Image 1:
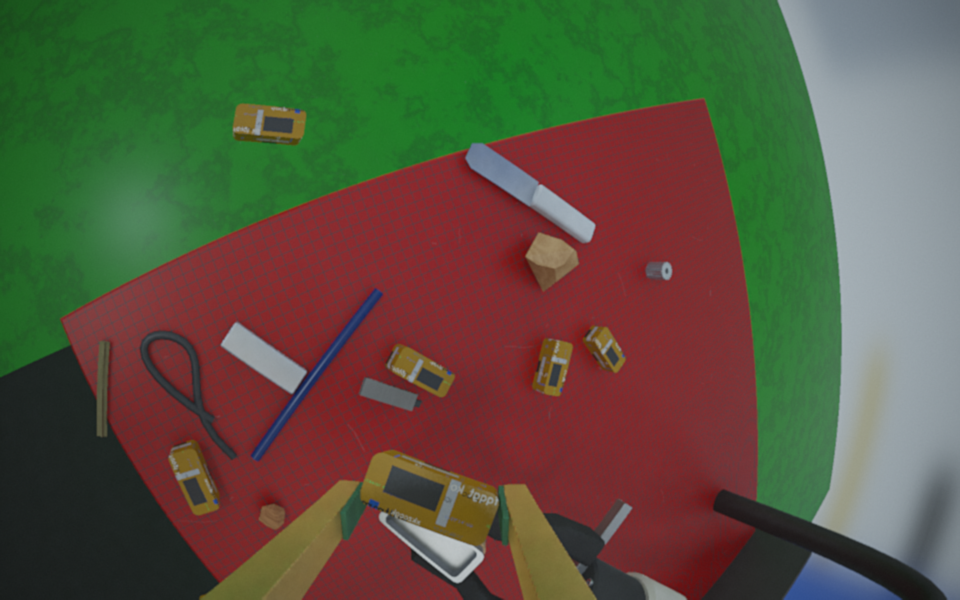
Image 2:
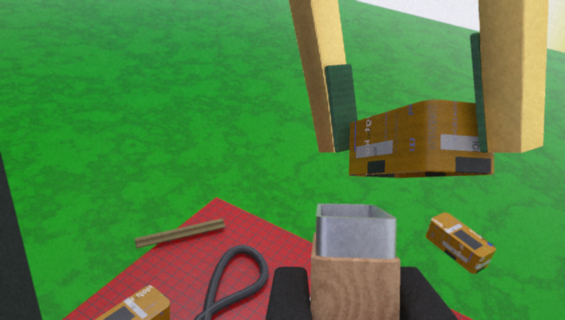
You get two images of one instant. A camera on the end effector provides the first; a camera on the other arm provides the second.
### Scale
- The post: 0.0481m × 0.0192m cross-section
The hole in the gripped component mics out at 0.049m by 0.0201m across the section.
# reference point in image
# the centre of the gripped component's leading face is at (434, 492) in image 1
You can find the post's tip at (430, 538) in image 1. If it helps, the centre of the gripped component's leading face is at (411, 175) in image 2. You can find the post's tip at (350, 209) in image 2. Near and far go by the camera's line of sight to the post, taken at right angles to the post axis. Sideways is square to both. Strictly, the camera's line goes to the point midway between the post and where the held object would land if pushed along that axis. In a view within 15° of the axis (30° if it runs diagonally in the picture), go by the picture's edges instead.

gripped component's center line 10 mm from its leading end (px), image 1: (430, 496)
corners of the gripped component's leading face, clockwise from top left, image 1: (386, 446), (501, 489), (483, 537), (369, 494)
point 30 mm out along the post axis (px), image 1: (422, 559)
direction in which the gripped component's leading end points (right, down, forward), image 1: [0.05, 0.24, 0.97]
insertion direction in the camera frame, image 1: [0.02, 0.20, 0.98]
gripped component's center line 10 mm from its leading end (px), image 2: (412, 143)
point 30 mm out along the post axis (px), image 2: (352, 105)
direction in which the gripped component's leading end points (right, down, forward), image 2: [-0.03, 1.00, -0.07]
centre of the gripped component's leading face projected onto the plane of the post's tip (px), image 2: (411, 208)
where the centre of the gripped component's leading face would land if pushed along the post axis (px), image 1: (436, 488)
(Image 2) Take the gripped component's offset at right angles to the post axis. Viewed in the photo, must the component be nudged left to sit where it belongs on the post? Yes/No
Yes
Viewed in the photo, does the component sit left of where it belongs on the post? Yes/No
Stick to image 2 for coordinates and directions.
No
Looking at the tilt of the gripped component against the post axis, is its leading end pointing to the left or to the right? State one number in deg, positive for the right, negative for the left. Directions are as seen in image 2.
-0.1
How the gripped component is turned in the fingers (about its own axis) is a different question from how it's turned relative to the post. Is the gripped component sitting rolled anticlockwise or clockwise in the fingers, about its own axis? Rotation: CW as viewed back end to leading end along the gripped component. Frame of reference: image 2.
clockwise
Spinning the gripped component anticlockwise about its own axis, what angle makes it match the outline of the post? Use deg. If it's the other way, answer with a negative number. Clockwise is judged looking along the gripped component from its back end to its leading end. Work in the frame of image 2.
-21.4
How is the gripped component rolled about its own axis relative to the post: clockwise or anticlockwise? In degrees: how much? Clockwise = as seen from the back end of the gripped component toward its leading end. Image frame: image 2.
21.4 degrees anticlockwise
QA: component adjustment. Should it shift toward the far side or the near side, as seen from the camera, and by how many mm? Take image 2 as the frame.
Near side, 15.6 mm
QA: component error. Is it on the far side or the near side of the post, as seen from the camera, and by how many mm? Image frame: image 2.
Far side, 15.6 mm
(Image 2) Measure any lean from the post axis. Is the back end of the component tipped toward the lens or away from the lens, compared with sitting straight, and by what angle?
Away from the lens, 2.6°
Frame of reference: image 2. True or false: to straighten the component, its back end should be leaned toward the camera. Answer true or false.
true
